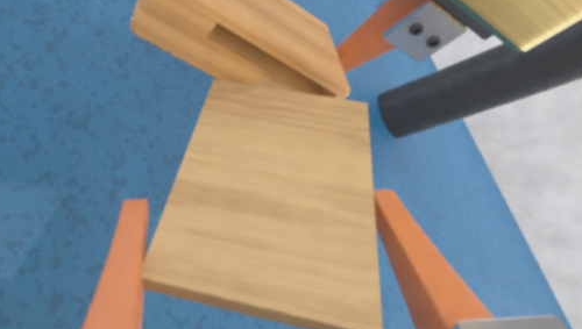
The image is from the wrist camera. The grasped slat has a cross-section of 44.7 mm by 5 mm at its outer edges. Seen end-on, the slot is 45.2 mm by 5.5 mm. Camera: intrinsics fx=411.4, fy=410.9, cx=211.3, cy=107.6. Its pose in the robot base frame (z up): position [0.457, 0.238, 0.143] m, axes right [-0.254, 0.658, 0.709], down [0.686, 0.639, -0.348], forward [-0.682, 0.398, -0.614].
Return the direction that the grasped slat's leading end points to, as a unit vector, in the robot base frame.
[-1.00, 0.03, -0.06]
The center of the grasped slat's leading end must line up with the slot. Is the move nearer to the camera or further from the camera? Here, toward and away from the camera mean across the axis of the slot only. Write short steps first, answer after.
Leading end at (287, 96), slot at (275, 67)
Gap along the axis ≈ 5.3 mm
Pushed straight in, it lands at (285, 85)
Its miss has a component of 19.5 px further from the camera
Scale that way ≈ 2.61 px/mm
Offset = 19.5 / 2.61 = 7.5 mm
Final answer: nearer
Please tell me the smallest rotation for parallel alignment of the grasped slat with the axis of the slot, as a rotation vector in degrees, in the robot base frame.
[-1, -9, 9]
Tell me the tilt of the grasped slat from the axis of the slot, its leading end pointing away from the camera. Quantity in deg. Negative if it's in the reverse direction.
+3
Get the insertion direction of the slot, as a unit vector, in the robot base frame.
[-0.97, -0.12, -0.21]
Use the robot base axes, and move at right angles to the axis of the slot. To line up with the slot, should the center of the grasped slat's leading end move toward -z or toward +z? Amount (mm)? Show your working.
Move to the right ≈ -1.9 mm, along [-0.24, 0.46, 0.85]
Move further from the camera ≈ -7.5 mm, along [-0.01, 0.88, -0.48]
z: -1.9 × 0.85 + -7.5 × -0.48 = 2.0 mm
Final answer: +z, 2.0 mm
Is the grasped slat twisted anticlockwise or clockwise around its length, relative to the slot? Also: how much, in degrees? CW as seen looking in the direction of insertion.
anticlockwise, 33 degrees
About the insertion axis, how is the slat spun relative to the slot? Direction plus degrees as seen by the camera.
CCW 33°
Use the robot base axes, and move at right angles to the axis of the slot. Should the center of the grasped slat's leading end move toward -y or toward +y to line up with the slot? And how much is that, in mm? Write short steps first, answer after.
Move to the right ≈ -1.9 mm, along [-0.24, 0.46, 0.85]
Move further from the camera ≈ -7.5 mm, along [-0.01, 0.88, -0.48]
y: -1.9 × 0.46 + -7.5 × 0.88 = -7.5 mm
Final answer: -y, 7.5 mm
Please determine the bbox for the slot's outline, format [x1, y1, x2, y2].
[206, 22, 337, 105]
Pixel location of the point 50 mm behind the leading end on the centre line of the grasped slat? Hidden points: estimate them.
(263, 247)
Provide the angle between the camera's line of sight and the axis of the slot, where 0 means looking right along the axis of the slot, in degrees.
37 degrees
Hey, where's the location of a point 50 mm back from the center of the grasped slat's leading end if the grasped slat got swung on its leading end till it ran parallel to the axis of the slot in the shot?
(316, 254)
